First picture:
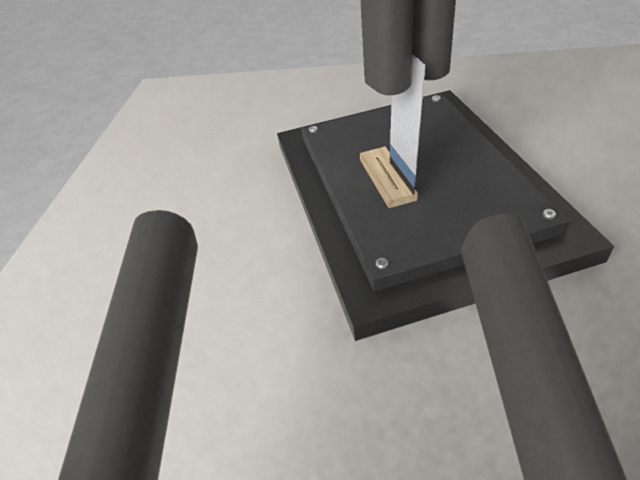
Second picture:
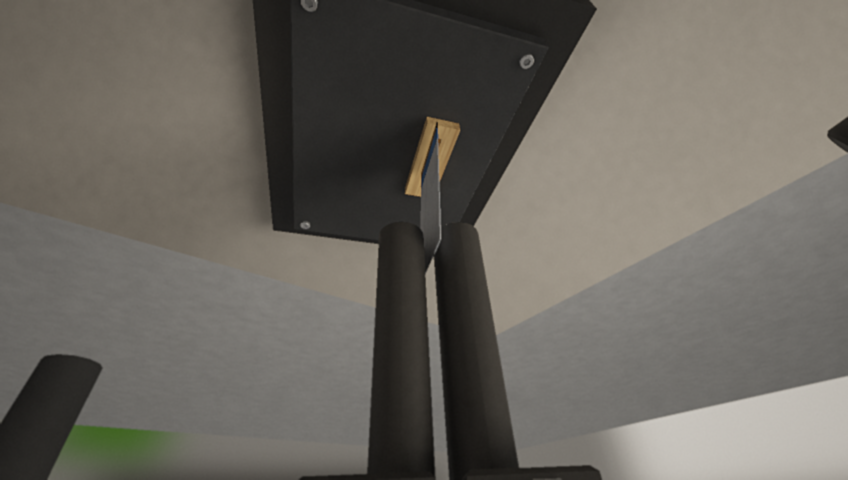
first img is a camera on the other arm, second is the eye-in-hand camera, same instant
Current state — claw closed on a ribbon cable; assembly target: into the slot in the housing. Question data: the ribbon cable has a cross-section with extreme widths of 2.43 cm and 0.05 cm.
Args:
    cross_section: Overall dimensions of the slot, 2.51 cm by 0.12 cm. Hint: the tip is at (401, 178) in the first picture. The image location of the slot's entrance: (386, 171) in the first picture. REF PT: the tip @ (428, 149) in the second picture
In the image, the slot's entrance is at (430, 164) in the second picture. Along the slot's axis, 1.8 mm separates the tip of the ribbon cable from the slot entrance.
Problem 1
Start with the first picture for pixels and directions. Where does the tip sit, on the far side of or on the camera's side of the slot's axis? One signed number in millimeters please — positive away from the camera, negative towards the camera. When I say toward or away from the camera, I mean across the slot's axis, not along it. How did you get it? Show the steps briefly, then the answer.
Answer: The first picture: tip at (401, 178), slot at (386, 171)
The second picture: tip at (428, 149), slot at (430, 164)
Let g be the gap along the axis, d the offset away from the first picture's camera, and s the offset to the right in the first picture
s ≈ 6.1 mm
In the first picture it looks -2.8 mm out along the axis: 0.79 g + 0.61 d - 0.01 s = -2.8
In the second picture it looks -0.1 mm across the axis (right is positive): -0.66 d - 0.75 s = -0.1
Solving: g = 1.8 mm, d = -6.8 mm
Answer: -6.8

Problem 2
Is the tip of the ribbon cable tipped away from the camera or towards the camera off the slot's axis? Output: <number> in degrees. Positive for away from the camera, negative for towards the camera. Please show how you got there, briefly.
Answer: If it were straight, the ribbon cable would be seen about 51° from end-on
It's seen about 53° from end-on
Its tail end leans 53 - 51 = 2° away from the camera, so its tip points towards the camera
Answer: -2

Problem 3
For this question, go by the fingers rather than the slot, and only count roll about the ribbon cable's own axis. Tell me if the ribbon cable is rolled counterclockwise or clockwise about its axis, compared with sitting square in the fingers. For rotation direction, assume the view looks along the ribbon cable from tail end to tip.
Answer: clockwise

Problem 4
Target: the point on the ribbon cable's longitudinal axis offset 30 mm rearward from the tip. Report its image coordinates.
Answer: (405, 114)

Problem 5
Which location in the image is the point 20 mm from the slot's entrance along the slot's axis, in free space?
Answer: (386, 132)

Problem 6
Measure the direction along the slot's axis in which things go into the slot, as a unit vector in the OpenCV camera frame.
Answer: [0.11, 0.70, 0.71]

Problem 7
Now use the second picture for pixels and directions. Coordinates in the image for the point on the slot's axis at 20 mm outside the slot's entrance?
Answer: (433, 199)

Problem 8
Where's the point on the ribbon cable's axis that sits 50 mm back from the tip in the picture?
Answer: (429, 253)

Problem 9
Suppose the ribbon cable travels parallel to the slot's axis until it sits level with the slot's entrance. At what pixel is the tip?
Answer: (428, 146)

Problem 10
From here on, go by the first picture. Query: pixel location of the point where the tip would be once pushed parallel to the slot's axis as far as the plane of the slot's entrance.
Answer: (401, 181)

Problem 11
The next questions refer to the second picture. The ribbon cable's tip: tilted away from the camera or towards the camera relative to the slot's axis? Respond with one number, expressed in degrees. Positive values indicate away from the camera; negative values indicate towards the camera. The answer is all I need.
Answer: 1
